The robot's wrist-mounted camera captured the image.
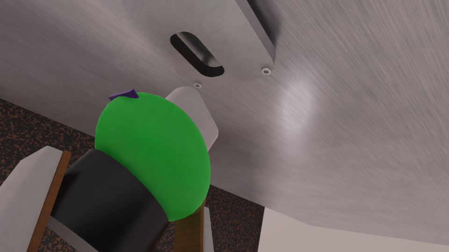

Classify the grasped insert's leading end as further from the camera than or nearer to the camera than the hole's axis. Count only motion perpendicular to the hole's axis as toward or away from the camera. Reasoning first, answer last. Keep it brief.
Tip at [197, 113], hole at [198, 56]
Gap along the axis ≈ 26.5 mm
Pushed straight in, it lands at [211, 70]
Its miss has a component of 8.2 px further from the camera
Scale that way ≈ 1.16 px/mm
Offset = 8.2 / 1.16 = 7.1 mm
Final answer: further

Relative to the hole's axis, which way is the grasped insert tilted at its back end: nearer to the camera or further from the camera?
nearer

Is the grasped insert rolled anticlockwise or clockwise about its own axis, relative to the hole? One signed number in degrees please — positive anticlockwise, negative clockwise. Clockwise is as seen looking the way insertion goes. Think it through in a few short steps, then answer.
Across its tip, its midline runs from [182, 87] to [210, 136]
Matched to the hole, that would run from [182, 87] to [210, 136]
So it's rolled about 0°
Final answer: 0

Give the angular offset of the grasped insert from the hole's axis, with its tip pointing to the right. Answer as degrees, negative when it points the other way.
17

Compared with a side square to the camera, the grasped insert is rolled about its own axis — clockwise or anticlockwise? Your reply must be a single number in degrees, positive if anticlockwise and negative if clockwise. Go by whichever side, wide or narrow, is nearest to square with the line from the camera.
-30
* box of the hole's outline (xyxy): [170, 31, 224, 77]
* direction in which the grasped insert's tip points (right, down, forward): [0.41, -0.61, 0.68]
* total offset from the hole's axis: 10.9 mm
